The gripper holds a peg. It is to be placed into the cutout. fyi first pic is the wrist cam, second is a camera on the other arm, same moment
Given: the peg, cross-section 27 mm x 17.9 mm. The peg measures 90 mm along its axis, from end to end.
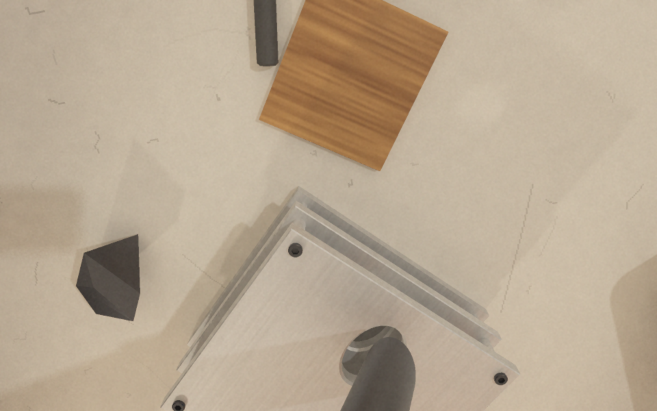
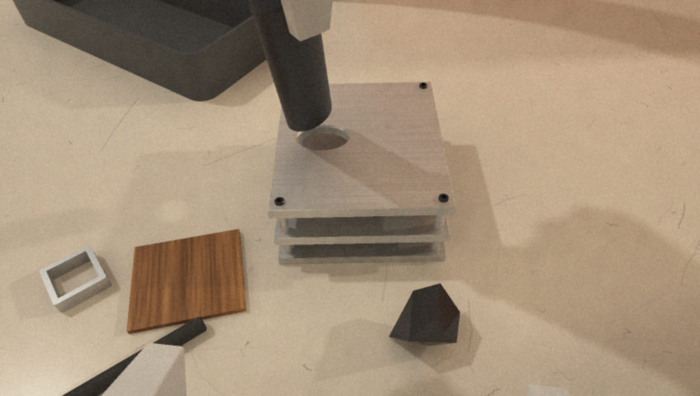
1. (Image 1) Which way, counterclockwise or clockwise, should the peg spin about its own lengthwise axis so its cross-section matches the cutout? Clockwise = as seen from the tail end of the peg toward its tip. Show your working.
Across its tip, its midline runs from (368, 370) to (412, 376)
Matched to the cutout, that would run from (372, 358) to (407, 388)
So it's rolled about 35° counterclockwise
Final answer: Clockwise

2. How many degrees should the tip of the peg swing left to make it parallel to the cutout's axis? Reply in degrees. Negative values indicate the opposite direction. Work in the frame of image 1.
+13

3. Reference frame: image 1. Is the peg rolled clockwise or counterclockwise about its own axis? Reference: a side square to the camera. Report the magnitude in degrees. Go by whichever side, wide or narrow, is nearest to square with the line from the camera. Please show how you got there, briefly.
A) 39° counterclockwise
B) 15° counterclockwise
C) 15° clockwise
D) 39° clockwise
Across its tip, its midline runs from (368, 370) to (412, 376)
Square to the camera, that would run from (368, 364) to (411, 382)
So it's rolled about 15° counterclockwise
Final answer: B

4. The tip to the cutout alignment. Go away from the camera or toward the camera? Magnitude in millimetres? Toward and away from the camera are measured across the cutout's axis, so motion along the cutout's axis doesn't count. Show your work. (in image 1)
Image 1: tip at (390, 373), cutout at (372, 357)
Image 2: tip at (309, 115), cutout at (322, 137)
Let g be the gap along the axis, d the offset away from image 1's camera, and s the offset to the right in image 1
s ≈ 5.3 mm
In image 1 it looks 6.0 mm out along the axis: 0.6 g + 0.8 d - 0.02 s = 6.0
In image 2 it looks -6.0 mm across the axis (right is positive): 0.77 d - 0.64 s = -6.0
Solving: g = 14.7 mm, d = -3.4 mm
Final answer: Away, 3.4 mm

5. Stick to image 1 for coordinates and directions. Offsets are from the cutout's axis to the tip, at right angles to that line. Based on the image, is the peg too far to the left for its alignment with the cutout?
No

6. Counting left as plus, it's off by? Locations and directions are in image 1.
-5.3 mm

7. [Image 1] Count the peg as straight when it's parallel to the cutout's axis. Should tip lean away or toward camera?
toward

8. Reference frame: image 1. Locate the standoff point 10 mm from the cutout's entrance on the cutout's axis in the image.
(374, 374)

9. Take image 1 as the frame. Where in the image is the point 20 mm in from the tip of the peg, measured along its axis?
(380, 401)

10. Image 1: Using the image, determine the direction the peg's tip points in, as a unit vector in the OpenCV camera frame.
[0.26, -0.12, 0.96]

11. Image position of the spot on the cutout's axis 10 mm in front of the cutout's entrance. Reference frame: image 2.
(321, 123)

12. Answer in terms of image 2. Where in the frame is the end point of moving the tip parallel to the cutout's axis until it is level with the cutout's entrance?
(311, 135)

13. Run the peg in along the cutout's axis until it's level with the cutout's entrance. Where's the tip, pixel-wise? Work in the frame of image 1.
(385, 347)

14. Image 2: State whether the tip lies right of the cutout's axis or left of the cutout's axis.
Left
